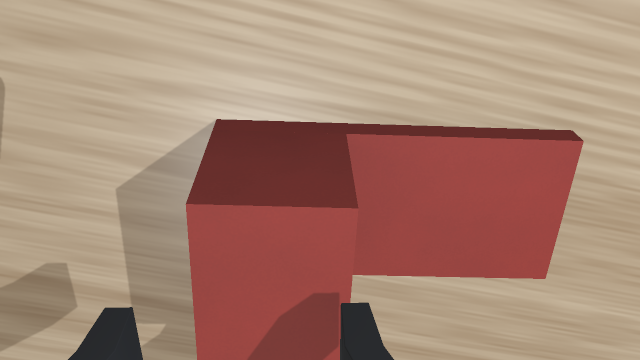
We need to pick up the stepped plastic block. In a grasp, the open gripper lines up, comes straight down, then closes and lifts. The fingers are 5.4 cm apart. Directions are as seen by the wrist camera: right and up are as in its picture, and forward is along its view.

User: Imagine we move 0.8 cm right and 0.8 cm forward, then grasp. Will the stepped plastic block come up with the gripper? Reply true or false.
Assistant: false

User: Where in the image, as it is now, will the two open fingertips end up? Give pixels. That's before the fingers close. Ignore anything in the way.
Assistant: [174, 327] and [366, 323]

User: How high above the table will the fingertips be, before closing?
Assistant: 6.4 cm

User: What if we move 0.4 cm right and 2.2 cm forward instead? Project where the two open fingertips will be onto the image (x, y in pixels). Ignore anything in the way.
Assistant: [173, 316] and [350, 313]

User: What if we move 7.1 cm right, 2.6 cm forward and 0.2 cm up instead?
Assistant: [392, 308] and [564, 305]

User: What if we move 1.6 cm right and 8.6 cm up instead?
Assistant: [200, 13] and [401, 11]

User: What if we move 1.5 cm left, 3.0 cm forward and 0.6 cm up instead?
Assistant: [121, 293] and [290, 289]
